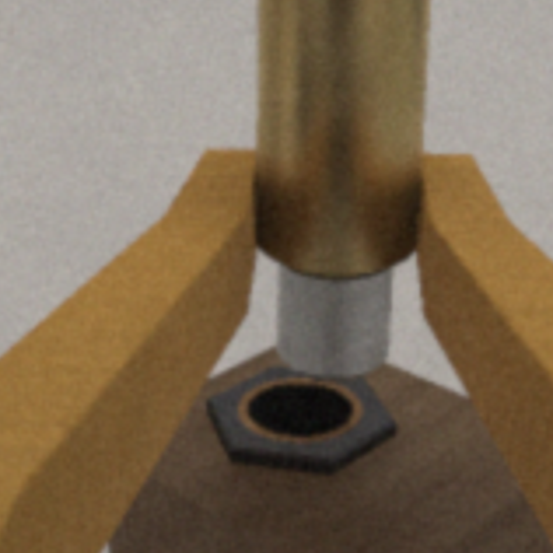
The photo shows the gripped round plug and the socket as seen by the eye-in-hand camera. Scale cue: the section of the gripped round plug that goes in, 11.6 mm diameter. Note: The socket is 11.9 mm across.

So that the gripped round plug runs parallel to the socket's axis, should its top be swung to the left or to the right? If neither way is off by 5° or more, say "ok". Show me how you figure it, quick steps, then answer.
Tip at (332, 363)
30 mm back along its center line: (341, 85)
If it were straight, that would be at (337, 85)
The difference has a component of 3.8 px to the right
At about 10.53 px/mm, that's 3.8 / 10.53 = 0.4 mm
Its top leans asin(0.4 / 30) = 1° that way, so its tip points to the left
Answer: ok
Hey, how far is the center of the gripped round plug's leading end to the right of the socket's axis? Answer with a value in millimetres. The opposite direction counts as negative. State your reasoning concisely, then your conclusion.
Tip at (332, 363), socket at (300, 409)
Gap along the axis ≈ 9.3 mm
Pushed straight in, it lands at (331, 439)
Its miss has a component of 31.4 px to the right
Scale that way ≈ 9.15 px/mm
Offset = 31.4 / 9.15 = 3.4 mm
Answer: 3.4
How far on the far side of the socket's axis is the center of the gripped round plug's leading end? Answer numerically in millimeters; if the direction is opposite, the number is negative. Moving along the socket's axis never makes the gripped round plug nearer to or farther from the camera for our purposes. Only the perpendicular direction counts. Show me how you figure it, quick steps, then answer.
Tip at (332, 363), socket at (300, 409)
Gap along the axis ≈ 9.3 mm
Pushed straight in, it lands at (331, 439)
Its miss has a component of 29.9 px nearer to the camera
Scale that way ≈ 4.78 px/mm
Offset = 29.9 / 4.78 = 6.3 mm
Answer: -6.3
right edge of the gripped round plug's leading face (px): (371, 364)
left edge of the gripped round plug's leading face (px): (293, 362)
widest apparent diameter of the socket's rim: 106 px
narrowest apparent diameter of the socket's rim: 54 px
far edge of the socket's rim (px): (301, 382)
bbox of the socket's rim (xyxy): [247, 382, 353, 437]
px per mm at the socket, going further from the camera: 4.6
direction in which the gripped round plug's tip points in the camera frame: [-0.04, 0.92, 0.38]
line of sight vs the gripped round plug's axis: 61°
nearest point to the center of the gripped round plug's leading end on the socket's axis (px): (300, 335)
